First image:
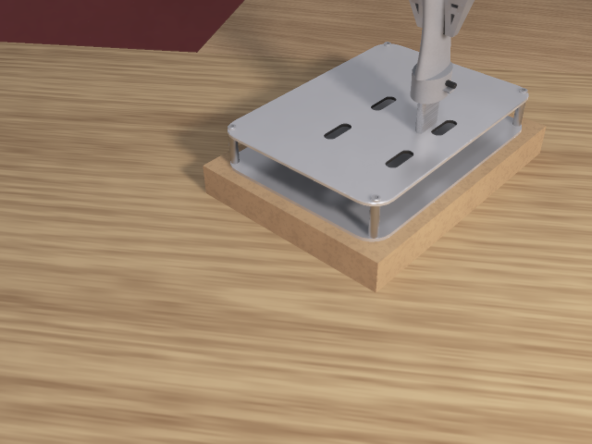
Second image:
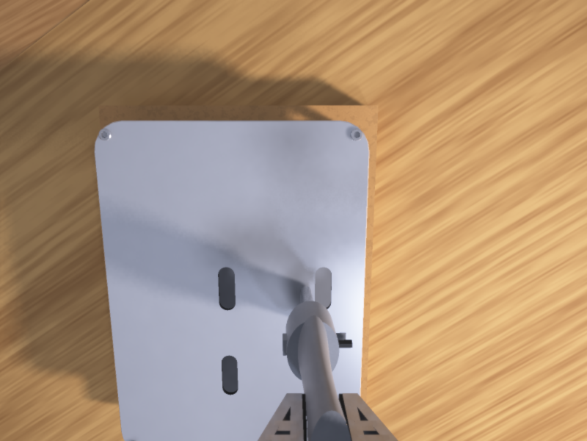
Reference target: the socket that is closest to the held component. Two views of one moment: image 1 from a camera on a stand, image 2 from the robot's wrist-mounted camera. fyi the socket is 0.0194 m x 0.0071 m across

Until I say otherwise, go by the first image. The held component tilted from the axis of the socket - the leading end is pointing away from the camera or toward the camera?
Away
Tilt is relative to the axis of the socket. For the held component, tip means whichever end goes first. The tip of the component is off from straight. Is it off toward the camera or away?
away
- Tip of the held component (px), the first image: x=426, y=126
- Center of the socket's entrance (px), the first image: x=444, y=127
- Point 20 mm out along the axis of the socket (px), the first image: x=448, y=94
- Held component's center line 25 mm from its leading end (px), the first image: x=430, y=86
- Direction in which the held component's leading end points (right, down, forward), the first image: [0.03, 0.73, 0.69]
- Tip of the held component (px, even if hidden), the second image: x=305, y=303
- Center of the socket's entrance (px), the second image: x=323, y=289
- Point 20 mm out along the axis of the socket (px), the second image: x=327, y=308
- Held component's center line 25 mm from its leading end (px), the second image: x=310, y=335
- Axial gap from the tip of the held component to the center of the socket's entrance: 0.8 mm
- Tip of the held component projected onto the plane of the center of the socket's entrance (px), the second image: x=305, y=302
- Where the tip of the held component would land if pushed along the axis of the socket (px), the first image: x=426, y=127
